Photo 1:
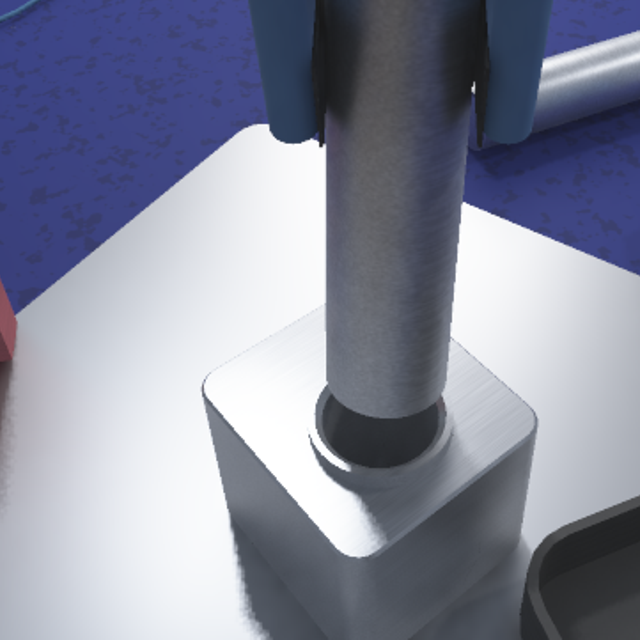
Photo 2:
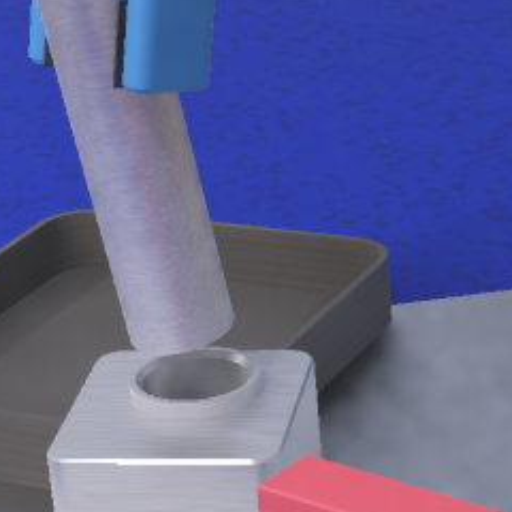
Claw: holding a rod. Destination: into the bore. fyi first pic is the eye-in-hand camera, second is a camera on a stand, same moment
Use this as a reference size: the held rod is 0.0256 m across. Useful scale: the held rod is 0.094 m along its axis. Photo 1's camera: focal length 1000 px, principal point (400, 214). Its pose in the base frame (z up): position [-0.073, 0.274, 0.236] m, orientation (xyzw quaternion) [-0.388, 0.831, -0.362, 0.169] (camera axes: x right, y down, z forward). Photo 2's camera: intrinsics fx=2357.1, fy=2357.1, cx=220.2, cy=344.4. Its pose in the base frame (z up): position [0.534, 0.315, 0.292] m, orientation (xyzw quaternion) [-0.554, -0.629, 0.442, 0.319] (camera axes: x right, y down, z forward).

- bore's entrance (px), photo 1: (380, 413)
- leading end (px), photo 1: (386, 374)
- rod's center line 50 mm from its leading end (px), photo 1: (394, 174)
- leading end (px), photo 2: (182, 328)
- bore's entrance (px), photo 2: (194, 374)
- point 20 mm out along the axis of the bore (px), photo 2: (187, 298)
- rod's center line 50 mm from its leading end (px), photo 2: (132, 139)
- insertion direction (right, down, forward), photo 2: [0.09, 0.91, 0.41]
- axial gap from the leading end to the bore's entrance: 12.2 mm
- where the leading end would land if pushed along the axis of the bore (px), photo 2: (187, 374)
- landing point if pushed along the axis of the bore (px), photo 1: (386, 408)

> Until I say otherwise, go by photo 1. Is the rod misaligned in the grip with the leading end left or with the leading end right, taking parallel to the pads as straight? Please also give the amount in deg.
left, 2°

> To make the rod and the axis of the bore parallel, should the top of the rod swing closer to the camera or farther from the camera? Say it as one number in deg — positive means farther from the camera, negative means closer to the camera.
-8

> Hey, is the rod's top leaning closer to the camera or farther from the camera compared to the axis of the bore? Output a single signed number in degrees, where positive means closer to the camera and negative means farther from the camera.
-8

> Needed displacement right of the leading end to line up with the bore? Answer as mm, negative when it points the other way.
-1.5

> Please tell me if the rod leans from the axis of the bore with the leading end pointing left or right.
left

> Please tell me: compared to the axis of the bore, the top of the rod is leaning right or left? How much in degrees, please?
right, 3°

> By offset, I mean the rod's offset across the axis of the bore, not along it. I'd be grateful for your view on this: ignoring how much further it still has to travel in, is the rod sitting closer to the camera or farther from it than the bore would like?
farther

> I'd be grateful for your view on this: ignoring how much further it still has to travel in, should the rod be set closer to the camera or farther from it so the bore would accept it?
closer
